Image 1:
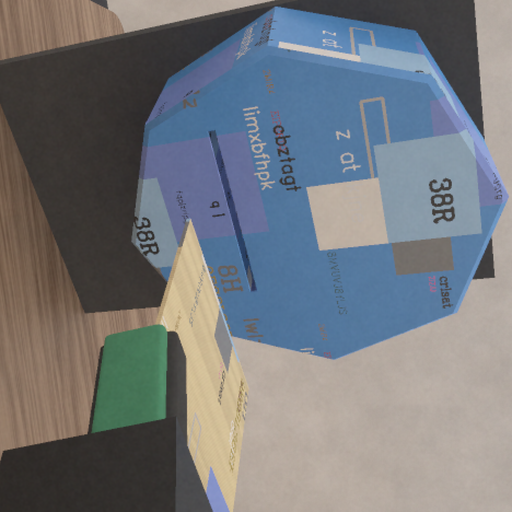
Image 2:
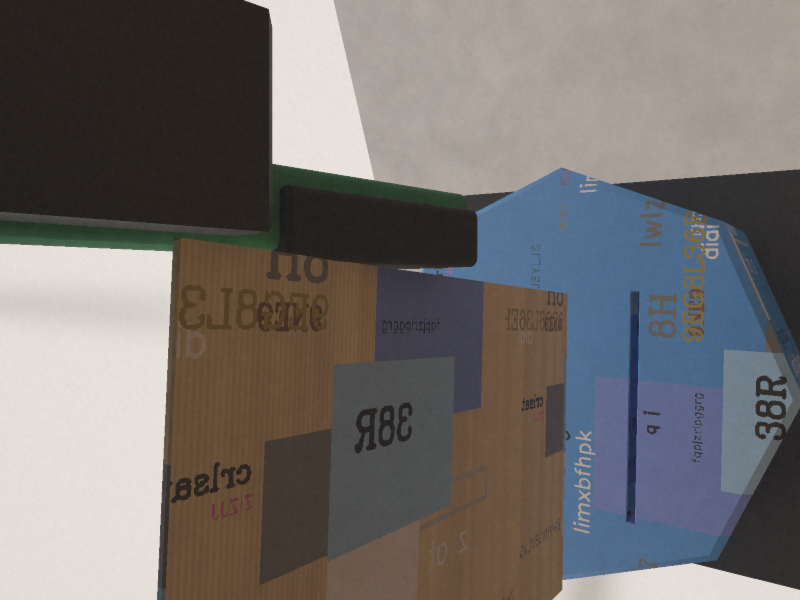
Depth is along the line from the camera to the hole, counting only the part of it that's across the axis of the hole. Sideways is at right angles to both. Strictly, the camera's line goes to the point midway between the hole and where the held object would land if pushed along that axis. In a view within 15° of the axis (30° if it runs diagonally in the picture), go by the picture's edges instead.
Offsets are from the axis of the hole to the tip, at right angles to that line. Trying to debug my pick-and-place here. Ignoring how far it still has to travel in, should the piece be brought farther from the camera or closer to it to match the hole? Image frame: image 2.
Closer
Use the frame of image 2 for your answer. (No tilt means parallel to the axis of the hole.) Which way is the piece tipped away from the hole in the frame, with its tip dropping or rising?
dropping
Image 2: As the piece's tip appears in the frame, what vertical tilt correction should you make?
Tip tilted up
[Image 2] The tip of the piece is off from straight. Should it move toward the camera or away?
toward
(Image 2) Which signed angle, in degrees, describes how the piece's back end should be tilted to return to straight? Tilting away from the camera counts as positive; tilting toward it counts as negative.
+2.8°
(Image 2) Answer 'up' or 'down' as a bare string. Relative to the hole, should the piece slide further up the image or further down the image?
down
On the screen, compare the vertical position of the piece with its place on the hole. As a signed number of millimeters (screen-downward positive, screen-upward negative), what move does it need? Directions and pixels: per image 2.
+0.7 mm
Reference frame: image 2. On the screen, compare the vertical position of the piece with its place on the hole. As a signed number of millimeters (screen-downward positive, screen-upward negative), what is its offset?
-0.7 mm
